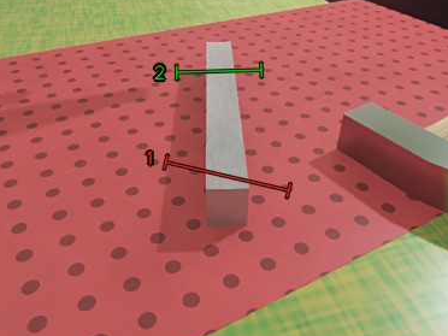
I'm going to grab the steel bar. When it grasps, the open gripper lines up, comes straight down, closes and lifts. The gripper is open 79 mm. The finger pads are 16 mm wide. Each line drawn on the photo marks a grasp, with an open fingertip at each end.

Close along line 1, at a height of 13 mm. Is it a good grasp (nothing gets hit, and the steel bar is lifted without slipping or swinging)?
No
